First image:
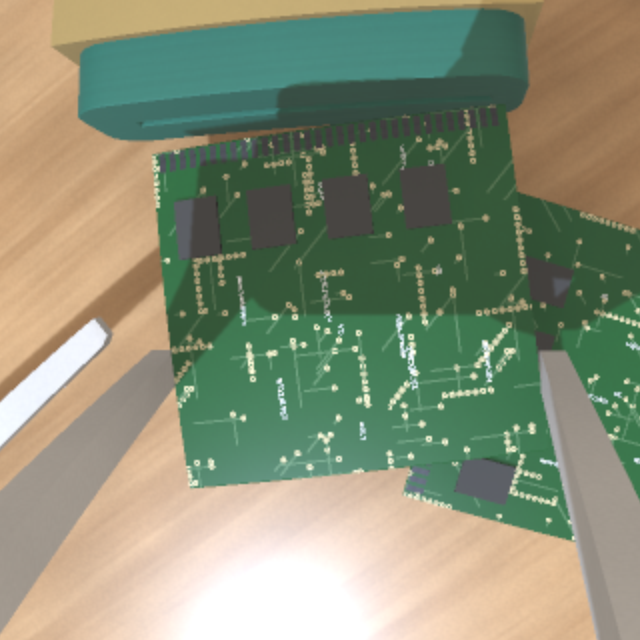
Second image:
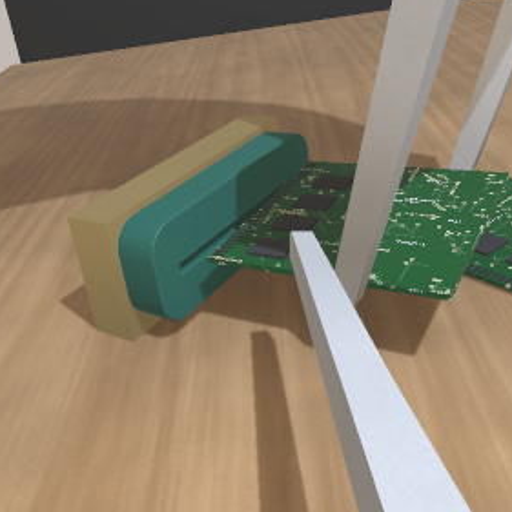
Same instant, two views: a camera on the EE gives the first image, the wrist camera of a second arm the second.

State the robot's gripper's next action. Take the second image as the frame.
Swing the held PCB's rear end 3° closer to the camera, pivoting on its leading end. Move the held PCB 4 mm down in the image and 1 mm closer to the camera. Then push it straight in.
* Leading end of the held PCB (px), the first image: [324, 127]
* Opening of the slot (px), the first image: [310, 108]
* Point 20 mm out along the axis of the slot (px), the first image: [314, 213]
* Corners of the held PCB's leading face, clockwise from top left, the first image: [158, 152], [498, 104], [498, 106], [161, 154]
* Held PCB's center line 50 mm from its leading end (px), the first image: [355, 401]
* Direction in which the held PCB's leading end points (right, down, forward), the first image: [-0.12, -0.99, 0.00]
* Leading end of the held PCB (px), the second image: [264, 205]
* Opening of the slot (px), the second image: [248, 216]
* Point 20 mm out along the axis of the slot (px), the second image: [306, 225]
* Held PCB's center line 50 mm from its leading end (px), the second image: [432, 222]
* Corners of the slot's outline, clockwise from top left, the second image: [180, 264], [300, 170], [301, 179], [181, 274]
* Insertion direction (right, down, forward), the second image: [-0.81, -0.12, 0.58]
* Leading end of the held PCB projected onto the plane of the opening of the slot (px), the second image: [251, 203]
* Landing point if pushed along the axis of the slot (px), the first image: [323, 103]
